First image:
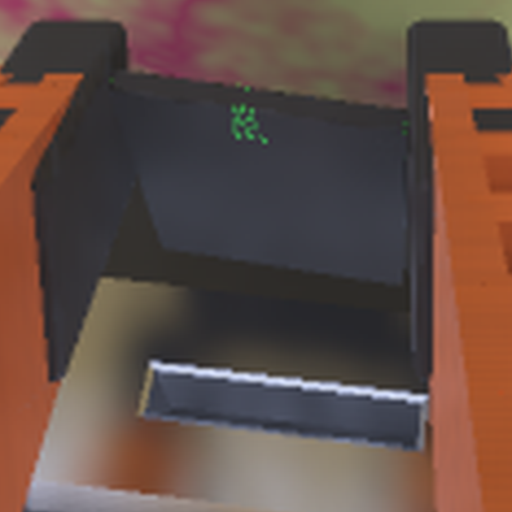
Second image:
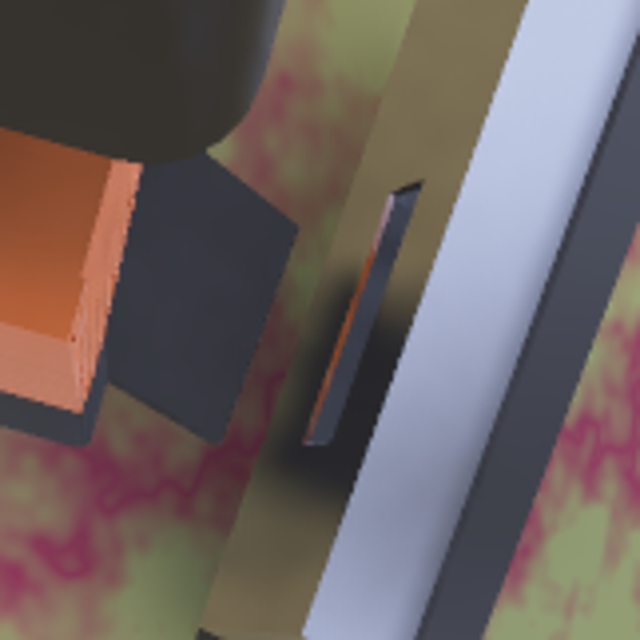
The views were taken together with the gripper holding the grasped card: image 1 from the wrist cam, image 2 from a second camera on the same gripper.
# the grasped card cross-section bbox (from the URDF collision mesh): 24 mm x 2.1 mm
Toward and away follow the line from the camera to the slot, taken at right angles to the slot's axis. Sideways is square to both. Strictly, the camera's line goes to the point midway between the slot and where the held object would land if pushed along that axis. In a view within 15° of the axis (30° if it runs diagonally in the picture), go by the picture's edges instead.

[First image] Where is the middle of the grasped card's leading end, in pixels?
(282, 257)
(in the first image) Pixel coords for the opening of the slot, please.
(283, 406)
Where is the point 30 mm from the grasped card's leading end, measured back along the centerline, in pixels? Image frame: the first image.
(259, 111)
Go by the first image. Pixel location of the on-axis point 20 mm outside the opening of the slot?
(269, 334)
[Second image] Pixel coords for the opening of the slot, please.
(360, 316)
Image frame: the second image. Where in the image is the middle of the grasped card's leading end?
(255, 338)
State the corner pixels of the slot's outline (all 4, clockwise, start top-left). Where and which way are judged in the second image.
(391, 195), (419, 184), (329, 437), (305, 441)
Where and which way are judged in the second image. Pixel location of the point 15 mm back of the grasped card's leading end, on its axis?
(148, 264)
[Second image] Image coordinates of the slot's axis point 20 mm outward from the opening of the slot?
(213, 203)
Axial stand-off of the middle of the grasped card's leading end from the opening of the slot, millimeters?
3.6 mm
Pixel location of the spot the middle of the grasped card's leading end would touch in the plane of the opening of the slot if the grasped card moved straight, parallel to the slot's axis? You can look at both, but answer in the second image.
(279, 354)
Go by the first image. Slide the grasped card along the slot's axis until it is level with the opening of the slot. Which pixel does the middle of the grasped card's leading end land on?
(285, 271)
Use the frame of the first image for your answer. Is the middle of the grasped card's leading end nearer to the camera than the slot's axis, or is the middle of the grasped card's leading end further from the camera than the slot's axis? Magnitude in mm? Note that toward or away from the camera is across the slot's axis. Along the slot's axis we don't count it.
Further, 12.8 mm
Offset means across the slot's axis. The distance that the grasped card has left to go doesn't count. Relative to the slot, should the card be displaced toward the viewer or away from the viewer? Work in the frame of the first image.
Toward the viewer
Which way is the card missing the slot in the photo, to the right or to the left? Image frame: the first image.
It's missing it to the right.
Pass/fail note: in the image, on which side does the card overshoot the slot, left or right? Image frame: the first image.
Right
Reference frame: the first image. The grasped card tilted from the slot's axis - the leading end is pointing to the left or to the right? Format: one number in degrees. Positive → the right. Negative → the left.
0
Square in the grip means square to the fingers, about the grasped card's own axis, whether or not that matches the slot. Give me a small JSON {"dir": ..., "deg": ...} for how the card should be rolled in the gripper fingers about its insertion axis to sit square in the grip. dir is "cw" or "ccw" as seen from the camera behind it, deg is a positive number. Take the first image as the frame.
{"dir": "ccw", "deg": 9}
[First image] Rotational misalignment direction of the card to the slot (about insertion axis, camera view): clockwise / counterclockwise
clockwise
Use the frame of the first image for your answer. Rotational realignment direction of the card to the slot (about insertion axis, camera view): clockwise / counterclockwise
counterclockwise
